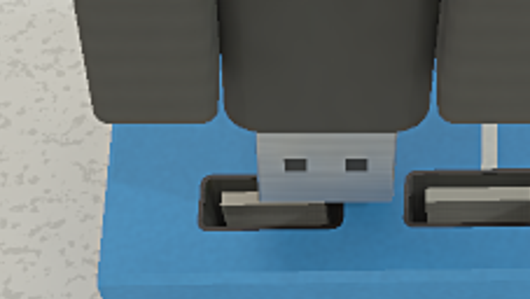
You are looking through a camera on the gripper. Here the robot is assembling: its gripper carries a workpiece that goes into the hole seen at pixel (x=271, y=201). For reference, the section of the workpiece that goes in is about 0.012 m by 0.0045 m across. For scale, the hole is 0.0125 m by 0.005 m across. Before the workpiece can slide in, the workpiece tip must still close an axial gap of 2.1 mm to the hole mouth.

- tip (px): [325, 182]
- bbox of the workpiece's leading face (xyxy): [258, 161, 392, 203]
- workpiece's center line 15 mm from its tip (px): [327, 72]
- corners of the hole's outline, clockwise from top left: [205, 179], [340, 176], [338, 224], [202, 227]
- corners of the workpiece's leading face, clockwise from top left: [258, 161], [391, 161], [392, 203], [258, 203]
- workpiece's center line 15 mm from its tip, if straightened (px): [306, 81]
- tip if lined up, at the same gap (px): [268, 189]
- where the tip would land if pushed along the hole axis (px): [327, 195]
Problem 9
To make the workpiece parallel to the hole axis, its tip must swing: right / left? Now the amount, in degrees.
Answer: 7° right
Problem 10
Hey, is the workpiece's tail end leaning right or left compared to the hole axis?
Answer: right
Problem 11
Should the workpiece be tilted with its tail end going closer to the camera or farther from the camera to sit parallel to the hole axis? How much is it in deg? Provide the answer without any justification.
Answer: 2° closer
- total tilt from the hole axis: 7°
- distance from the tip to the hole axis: 5.2 mm
